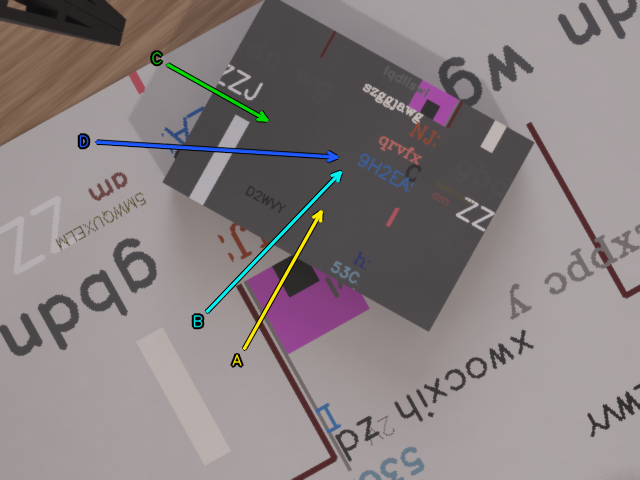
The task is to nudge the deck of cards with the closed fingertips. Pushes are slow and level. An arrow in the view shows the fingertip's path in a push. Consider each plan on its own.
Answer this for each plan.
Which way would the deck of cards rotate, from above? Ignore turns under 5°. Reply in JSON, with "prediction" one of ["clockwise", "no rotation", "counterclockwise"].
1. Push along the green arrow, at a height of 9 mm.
{"prediction": "no rotation"}
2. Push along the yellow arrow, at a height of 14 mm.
{"prediction": "no rotation"}
